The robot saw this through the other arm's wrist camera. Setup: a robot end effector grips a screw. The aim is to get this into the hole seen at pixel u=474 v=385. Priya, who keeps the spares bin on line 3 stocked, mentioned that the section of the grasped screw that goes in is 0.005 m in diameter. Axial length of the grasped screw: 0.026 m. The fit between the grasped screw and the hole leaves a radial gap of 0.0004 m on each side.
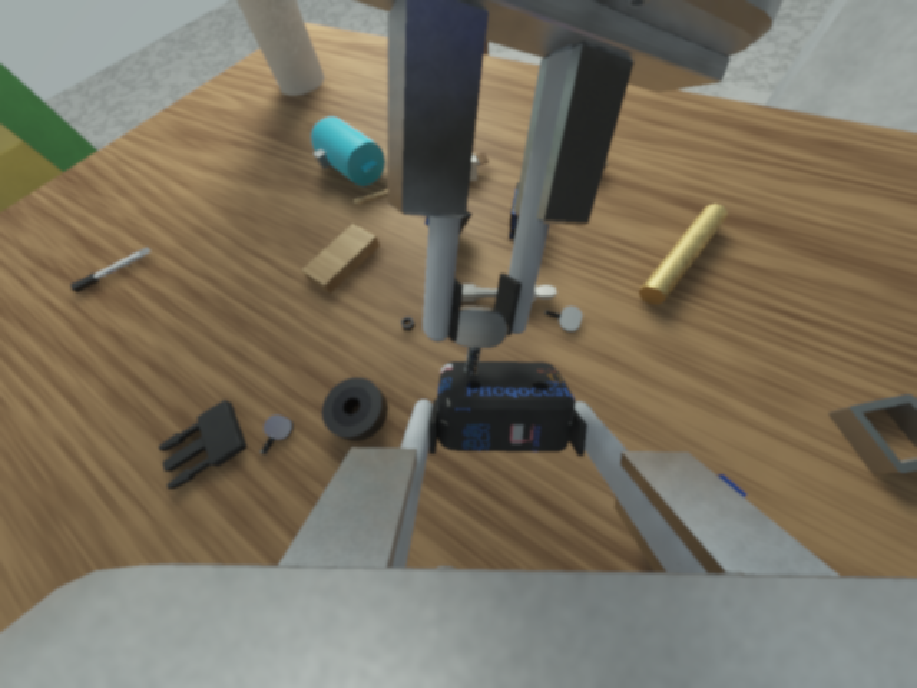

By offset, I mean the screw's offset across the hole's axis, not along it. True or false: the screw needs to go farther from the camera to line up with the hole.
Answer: False

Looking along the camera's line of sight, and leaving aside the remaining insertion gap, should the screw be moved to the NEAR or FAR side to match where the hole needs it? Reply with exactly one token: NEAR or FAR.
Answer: NEAR

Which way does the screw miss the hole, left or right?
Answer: left

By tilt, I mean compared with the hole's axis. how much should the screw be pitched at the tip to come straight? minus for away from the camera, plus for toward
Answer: +5°

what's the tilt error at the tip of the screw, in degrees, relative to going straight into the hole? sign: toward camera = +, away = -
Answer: -5°

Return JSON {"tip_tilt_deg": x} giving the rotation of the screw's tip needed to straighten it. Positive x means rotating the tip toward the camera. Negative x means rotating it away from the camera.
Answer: {"tip_tilt_deg": 5}

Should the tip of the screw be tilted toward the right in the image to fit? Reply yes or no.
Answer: yes

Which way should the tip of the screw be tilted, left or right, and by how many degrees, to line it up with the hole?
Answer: Right, 6 degrees

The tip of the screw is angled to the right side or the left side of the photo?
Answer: It is angled to the left side.
